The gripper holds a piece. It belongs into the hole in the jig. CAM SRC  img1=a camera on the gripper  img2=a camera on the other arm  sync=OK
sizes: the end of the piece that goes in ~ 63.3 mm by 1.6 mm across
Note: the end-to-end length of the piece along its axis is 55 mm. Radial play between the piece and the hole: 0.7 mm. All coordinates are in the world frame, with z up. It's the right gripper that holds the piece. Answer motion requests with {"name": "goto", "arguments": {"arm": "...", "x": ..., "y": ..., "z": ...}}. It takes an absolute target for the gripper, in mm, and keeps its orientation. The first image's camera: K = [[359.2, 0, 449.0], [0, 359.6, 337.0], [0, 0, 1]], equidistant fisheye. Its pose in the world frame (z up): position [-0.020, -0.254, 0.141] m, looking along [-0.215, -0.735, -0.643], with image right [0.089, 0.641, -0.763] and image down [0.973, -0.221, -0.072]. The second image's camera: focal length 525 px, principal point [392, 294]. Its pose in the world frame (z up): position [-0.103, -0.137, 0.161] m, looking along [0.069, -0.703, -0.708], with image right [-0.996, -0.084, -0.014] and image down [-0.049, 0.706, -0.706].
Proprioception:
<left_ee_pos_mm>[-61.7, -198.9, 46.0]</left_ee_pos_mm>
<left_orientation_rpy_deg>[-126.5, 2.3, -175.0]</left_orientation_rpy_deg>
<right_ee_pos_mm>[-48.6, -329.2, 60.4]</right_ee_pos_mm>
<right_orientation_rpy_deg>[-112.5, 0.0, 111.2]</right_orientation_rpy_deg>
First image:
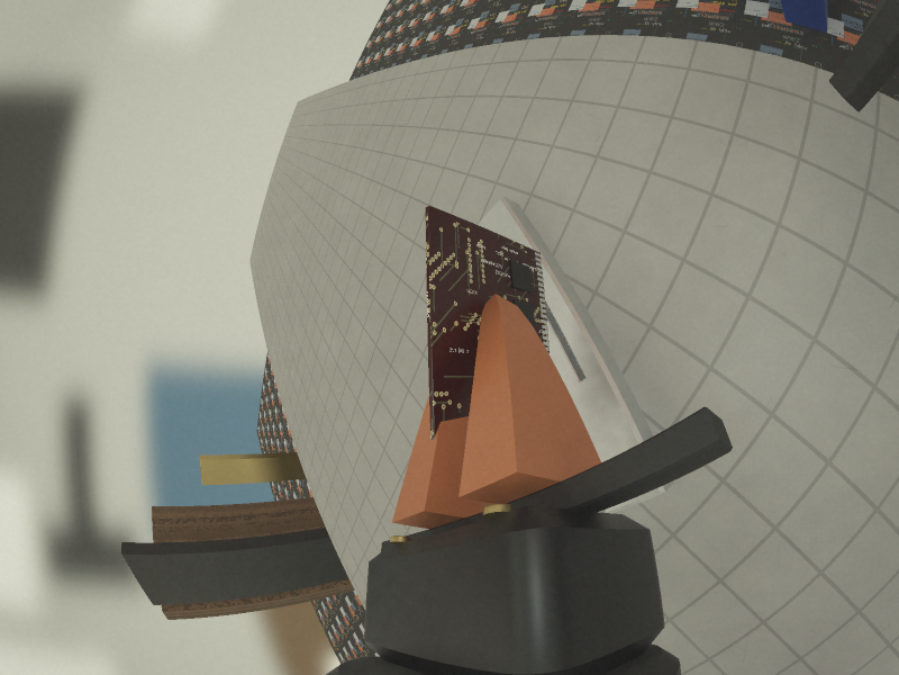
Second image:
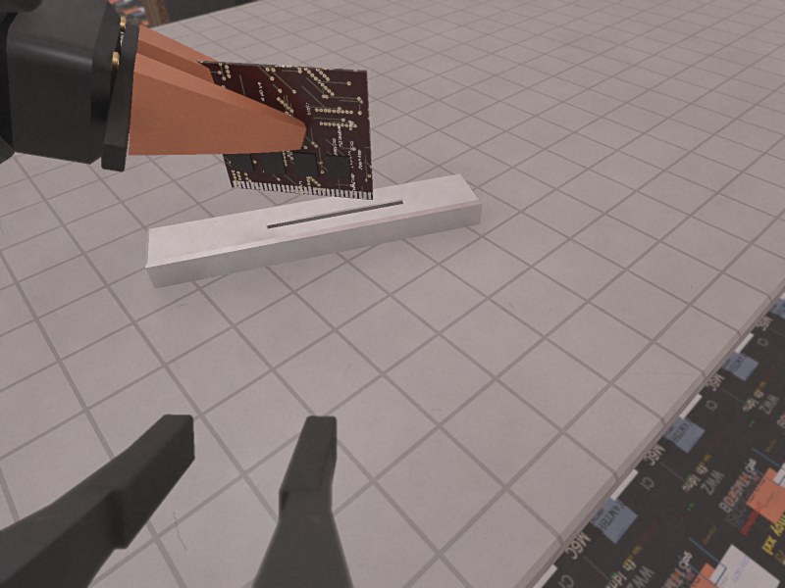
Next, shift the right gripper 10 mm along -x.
{"name": "goto", "arguments": {"arm": "right", "x": -58.6, "y": -329.2, "z": 60.4}}

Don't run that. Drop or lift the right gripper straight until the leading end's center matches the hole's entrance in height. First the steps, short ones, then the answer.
Now at [-48.6, -329.2, 60.4]
Move by [0.0, 0.0, -16.8]
x: -48.6 + 0.0 = -48.6
y: -329.2 + 0.0 = -329.2
z: 60.4 - 16.8 = 43.6
So: {"name": "goto", "arguments": {"arm": "right", "x": -48.6, "y": -329.2, "z": 43.6}}
